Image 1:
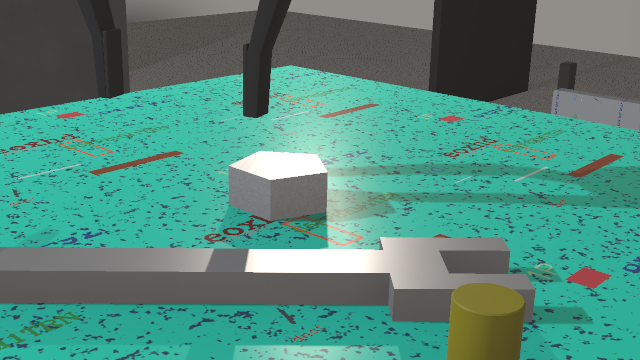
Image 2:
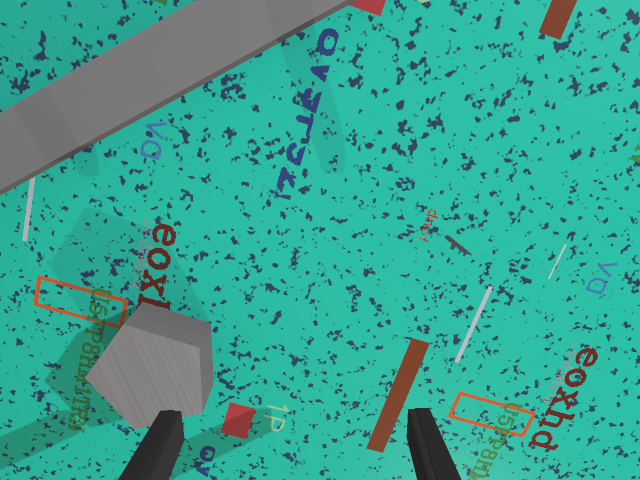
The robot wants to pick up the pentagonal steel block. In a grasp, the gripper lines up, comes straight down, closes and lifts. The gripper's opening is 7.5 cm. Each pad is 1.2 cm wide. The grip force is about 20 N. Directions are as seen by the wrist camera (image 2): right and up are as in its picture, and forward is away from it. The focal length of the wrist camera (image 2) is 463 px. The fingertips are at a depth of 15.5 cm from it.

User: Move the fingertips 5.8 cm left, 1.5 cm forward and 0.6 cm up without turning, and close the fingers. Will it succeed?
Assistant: No
